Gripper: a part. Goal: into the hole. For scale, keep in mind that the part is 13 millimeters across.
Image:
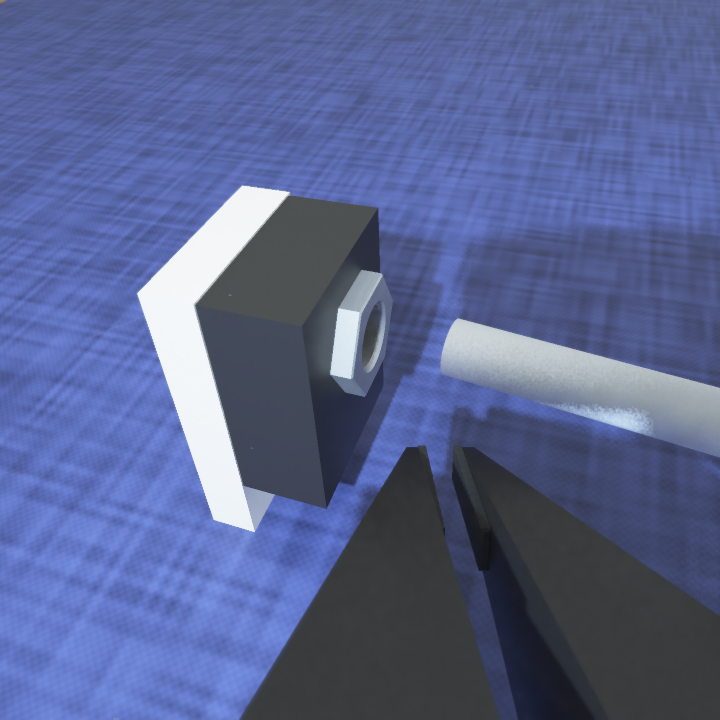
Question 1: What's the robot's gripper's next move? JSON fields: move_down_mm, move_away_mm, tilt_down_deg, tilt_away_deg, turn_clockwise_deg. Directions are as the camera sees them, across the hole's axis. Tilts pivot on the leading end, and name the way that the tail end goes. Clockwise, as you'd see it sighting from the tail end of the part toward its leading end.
{"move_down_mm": 1.2, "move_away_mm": 3.5, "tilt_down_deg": -5, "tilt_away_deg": 5, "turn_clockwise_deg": 0}
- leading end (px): (451, 346)
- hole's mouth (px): (374, 336)
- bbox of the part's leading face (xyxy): [440, 318, 461, 374]
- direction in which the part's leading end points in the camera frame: [-0.89, -0.27, 0.36]
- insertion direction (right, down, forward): [-0.94, -0.20, 0.28]
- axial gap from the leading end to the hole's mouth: 19 mm
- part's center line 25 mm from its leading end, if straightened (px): (565, 368)
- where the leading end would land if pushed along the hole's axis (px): (371, 331)
